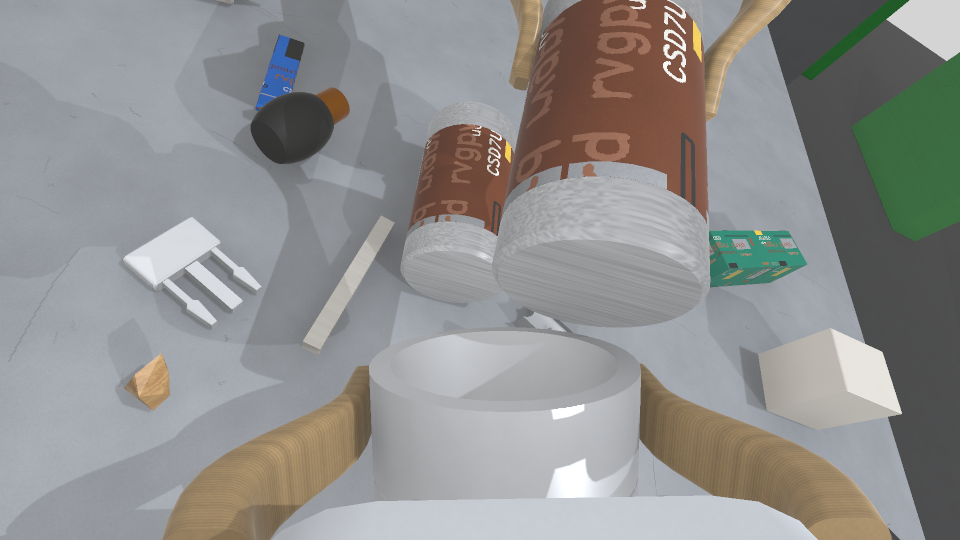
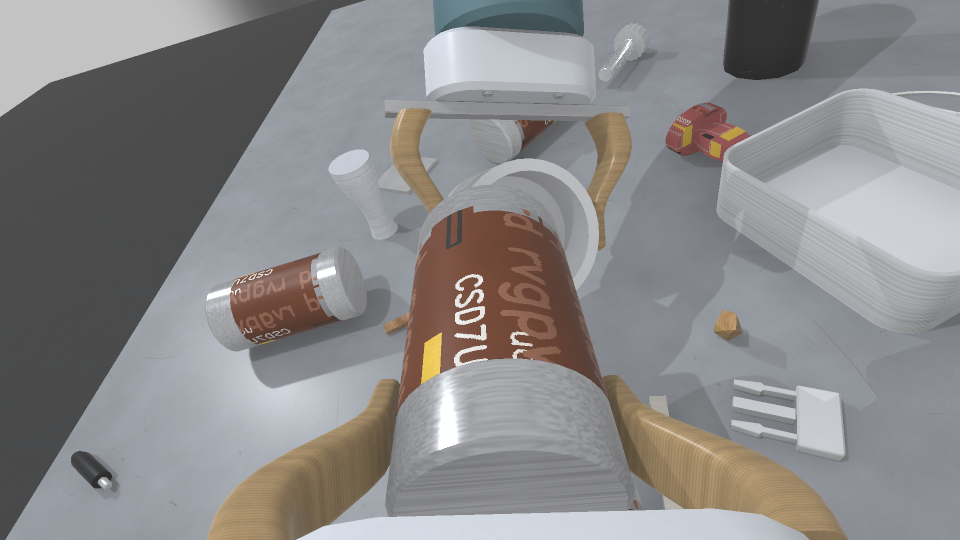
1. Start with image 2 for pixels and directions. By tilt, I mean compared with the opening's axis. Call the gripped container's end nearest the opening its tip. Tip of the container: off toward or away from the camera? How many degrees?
Away, 10°
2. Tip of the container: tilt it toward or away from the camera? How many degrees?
Toward, 10°
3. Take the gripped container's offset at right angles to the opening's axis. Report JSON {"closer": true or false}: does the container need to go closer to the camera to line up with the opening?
{"closer": false}
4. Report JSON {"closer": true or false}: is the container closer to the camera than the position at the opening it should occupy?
{"closer": true}
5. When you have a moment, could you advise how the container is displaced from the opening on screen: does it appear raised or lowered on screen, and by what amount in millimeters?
Lowered, 5.4 mm
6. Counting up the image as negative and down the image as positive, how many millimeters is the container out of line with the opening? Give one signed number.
+5.4 mm
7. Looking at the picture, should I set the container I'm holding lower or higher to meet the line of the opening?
higher
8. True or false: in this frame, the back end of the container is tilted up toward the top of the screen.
False
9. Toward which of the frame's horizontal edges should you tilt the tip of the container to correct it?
Toward the bottom edge
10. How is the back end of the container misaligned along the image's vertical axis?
Tilted down
